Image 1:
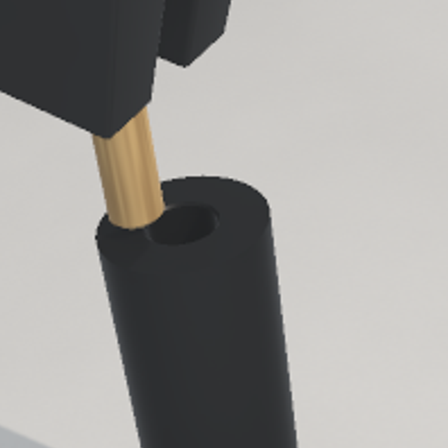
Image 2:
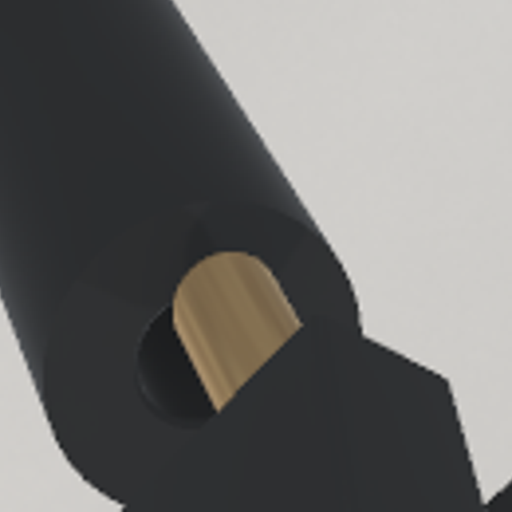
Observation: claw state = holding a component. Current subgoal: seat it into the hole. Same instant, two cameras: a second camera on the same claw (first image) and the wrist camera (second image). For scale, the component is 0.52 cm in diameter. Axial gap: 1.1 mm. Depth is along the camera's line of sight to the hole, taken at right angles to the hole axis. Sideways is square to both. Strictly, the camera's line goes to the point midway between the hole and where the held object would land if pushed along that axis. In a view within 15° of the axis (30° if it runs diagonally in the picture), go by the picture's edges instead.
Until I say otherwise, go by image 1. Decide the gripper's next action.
Move the component 3.9 mm right and 0.7 mm to the near side. Then guide it straight in.
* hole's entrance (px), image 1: (181, 223)
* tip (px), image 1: (137, 217)
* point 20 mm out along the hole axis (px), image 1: (148, 24)
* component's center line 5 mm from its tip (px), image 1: (128, 171)
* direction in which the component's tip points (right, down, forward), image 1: [0.26, 0.76, 0.59]
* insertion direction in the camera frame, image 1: [0.26, 0.76, 0.59]
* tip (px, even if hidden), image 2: (220, 295)
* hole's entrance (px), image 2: (204, 359)
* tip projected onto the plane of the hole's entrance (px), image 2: (213, 281)
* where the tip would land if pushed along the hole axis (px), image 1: (138, 226)
